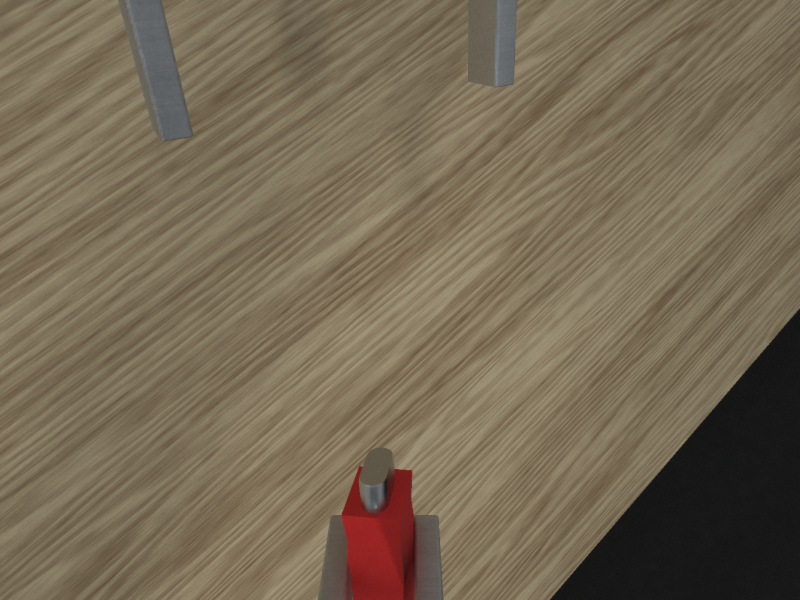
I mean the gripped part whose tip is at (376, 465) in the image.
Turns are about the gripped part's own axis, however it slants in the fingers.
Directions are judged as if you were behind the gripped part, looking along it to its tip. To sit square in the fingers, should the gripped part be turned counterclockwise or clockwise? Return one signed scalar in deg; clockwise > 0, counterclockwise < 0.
9
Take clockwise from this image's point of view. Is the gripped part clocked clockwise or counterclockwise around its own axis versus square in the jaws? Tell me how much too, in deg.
Clockwise, 9°
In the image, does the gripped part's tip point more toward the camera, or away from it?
Toward
